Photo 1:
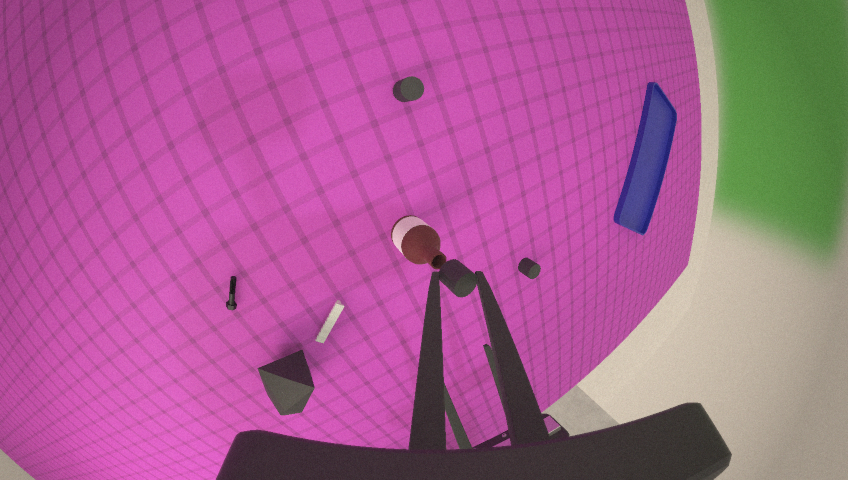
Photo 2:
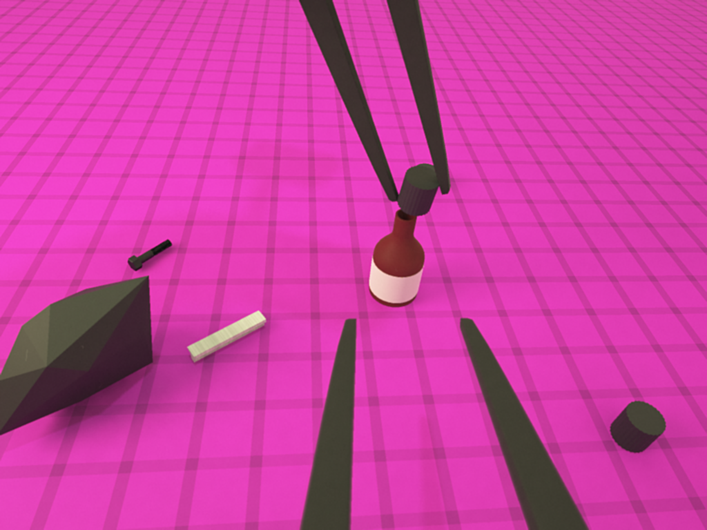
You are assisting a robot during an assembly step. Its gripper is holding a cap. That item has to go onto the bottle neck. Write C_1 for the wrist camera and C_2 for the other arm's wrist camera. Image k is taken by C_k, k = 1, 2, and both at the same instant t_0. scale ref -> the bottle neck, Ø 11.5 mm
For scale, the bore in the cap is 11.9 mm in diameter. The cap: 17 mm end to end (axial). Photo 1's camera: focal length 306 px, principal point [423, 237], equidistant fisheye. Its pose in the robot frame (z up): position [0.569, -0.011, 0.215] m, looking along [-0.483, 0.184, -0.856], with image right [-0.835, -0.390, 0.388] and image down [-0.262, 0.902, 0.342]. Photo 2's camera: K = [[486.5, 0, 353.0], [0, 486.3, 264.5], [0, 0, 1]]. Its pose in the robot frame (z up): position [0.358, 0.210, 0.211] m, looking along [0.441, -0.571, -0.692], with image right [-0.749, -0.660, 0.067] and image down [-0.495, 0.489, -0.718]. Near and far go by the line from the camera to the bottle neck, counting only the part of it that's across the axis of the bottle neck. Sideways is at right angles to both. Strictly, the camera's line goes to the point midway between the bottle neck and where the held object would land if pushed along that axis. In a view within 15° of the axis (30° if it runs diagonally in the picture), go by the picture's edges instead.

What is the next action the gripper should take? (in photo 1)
Swing the cap's back end 8° closer to the camera, pivoting on its leading end. Shift the cap 4 mm closer to the camera. Then guide it straight on.
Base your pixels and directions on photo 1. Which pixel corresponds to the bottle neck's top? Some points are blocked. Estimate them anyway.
[438, 261]
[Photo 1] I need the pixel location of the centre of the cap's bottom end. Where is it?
[449, 271]
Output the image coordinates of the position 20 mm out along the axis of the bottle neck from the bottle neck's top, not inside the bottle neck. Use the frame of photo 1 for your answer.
[453, 275]
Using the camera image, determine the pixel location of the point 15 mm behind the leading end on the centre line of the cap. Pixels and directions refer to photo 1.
[463, 283]
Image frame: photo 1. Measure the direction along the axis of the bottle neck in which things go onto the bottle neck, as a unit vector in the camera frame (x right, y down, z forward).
[-0.39, -0.34, 0.86]
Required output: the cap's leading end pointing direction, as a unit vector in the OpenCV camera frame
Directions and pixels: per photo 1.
[-0.49, -0.40, 0.77]
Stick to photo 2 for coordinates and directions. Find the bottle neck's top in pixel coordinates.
[406, 214]
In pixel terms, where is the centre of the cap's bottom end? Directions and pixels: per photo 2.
[413, 204]
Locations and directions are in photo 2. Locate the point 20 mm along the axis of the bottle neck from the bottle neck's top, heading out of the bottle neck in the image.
[412, 182]
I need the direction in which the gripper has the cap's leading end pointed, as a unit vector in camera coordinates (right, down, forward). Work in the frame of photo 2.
[-0.15, 0.63, 0.77]
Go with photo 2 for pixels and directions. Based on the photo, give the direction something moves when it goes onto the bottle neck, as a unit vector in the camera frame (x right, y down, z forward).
[-0.07, 0.72, 0.69]
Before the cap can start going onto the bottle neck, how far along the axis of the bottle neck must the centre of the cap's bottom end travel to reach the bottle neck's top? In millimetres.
10 mm
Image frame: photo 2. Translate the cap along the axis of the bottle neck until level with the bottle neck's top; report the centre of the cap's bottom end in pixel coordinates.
[410, 219]
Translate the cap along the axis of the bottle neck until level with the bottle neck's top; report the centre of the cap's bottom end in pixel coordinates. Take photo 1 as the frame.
[442, 264]
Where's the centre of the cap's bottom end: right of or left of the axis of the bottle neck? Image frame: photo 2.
Right
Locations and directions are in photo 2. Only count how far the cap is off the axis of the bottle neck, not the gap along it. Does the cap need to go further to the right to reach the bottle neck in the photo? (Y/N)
N
